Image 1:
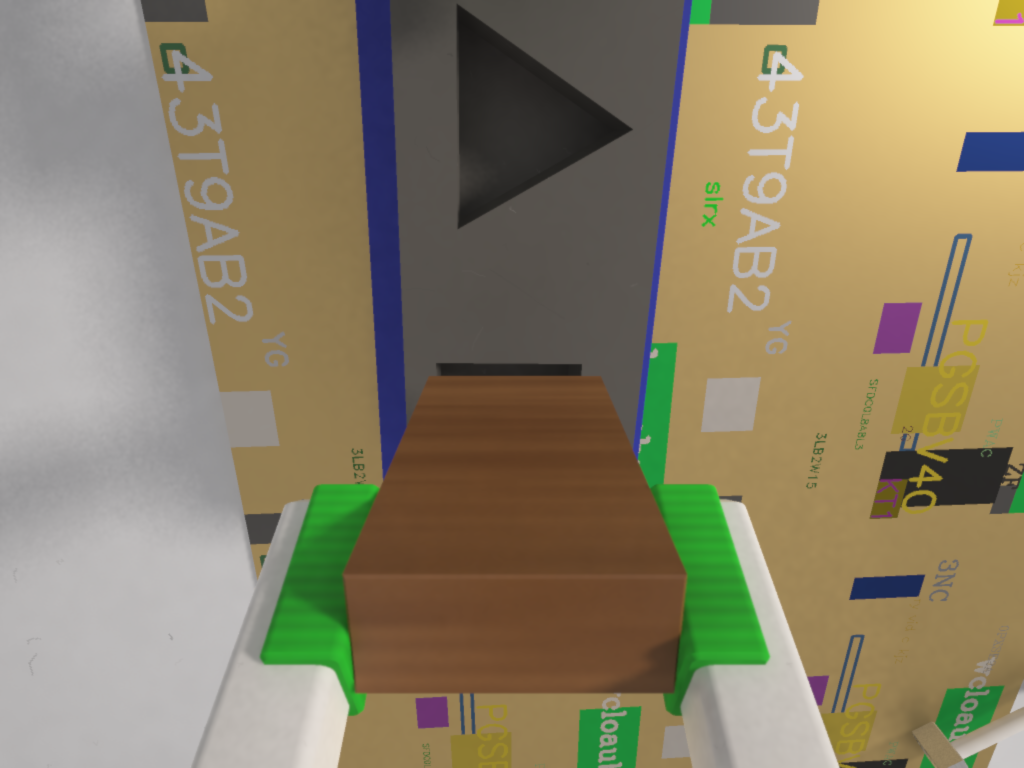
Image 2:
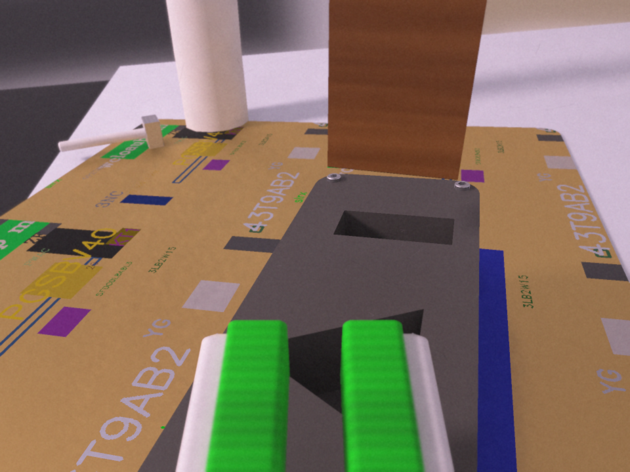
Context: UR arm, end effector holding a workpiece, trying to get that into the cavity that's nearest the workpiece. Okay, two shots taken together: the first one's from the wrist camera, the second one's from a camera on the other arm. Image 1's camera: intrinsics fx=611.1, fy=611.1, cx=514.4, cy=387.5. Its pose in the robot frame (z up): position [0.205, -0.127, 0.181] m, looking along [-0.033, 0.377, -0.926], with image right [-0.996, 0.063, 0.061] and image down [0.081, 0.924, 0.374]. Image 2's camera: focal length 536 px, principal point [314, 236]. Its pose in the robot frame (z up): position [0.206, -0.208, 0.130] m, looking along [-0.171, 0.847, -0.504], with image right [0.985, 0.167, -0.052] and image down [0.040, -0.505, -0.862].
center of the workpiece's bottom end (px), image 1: [514, 410]
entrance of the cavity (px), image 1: [508, 394]
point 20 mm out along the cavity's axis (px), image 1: [514, 433]
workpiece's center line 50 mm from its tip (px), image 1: [514, 572]
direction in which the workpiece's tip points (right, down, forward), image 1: [0.00, -0.32, 0.95]
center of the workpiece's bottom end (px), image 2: [394, 161]
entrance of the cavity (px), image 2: [394, 226]
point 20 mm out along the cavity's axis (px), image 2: [396, 160]
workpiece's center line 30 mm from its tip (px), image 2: [404, 39]
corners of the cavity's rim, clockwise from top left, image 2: [344, 210], [454, 218], [452, 245], [333, 234]
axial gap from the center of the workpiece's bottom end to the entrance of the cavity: 22 mm
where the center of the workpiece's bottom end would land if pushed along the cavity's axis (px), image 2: [392, 236]
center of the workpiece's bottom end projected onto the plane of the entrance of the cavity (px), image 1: [508, 369]
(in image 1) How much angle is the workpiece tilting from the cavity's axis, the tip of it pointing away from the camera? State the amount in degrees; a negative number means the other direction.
4
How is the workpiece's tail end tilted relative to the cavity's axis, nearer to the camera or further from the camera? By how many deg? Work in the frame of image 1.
nearer, 4°
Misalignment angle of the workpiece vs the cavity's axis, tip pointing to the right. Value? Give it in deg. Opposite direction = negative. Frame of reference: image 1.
3
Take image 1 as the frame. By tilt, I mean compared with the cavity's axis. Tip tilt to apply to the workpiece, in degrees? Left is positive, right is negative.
+3°
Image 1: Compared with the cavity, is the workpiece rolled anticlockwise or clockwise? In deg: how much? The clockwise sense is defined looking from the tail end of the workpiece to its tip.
anticlockwise, 2°
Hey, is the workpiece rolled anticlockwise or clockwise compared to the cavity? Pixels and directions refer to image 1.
anticlockwise
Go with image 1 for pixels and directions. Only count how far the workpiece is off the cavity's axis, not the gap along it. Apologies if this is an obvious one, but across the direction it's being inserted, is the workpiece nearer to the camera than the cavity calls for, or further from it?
nearer
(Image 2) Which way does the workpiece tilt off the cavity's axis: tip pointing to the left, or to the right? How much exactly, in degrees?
left, 3°
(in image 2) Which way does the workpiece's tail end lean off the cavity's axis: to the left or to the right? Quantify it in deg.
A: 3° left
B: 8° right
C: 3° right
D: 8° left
C
